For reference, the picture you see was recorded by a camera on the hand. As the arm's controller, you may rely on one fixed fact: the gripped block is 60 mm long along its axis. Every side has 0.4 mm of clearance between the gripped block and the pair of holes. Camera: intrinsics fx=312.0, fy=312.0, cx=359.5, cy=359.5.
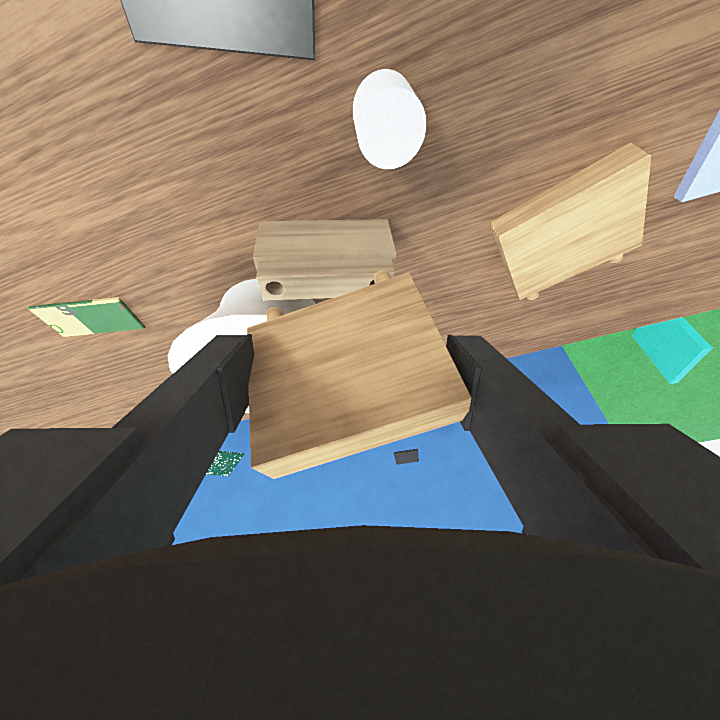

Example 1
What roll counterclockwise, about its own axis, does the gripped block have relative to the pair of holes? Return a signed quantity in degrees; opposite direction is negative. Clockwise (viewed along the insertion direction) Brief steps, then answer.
Across its leading end, its midline runs from (267, 314) to (389, 273)
Matched to the pair of holes, that would run from (261, 303) to (389, 285)
So it's rolled about 15° counterclockwise
Answer: +15

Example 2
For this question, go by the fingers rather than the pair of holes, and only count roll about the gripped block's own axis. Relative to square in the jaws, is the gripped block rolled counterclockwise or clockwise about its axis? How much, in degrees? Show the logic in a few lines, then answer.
Across its leading end, its midline runs from (267, 314) to (389, 273)
Square in the fingers, that would run from (261, 303) to (389, 285)
So it's rolled about 15° counterclockwise
Answer: Counterclockwise, 15 deg

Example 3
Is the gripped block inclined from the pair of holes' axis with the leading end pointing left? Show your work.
Leading end at (327, 294)
50 mm back along its center line: (356, 411)
If it were straight, that would be at (331, 413)
The difference has a component of 25.2 px right
At about 3.51 px/mm, that's 25.2 / 3.51 = 7.2 mm
Its rear end leans asin(7.2 / 50) = 8° that way, so its leading end points left
Answer: Yes

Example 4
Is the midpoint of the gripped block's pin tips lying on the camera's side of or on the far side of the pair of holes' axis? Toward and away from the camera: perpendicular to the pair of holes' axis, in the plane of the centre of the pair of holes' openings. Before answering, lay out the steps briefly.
Leading end at (327, 294), pair of holes at (327, 287)
Gap along the axis ≈ 11.0 mm
Pushed straight in, it lands at (326, 275)
Its miss has a component of 12.1 px towards the camera
Scale that way ≈ 1.96 px/mm
Offset = 12.1 / 1.96 = 6.2 mm
Answer: Camera's side

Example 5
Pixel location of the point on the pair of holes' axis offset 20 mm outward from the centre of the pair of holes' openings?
(328, 322)
